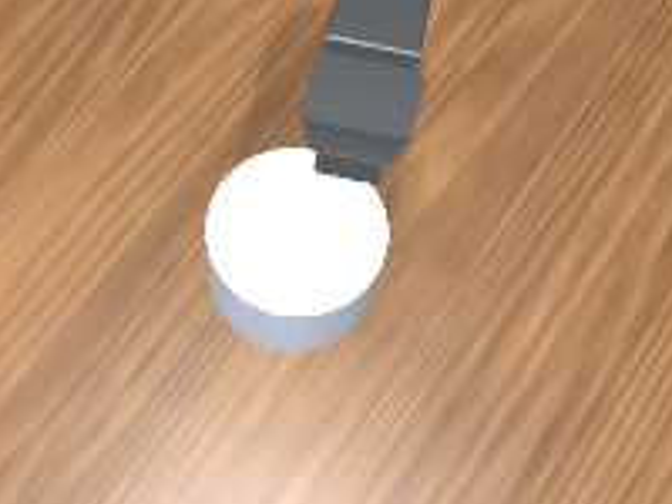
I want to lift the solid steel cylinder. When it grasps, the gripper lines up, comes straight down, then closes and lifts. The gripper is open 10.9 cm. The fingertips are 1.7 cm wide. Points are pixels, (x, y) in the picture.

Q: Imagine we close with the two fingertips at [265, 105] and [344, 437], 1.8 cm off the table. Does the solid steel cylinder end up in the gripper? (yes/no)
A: yes
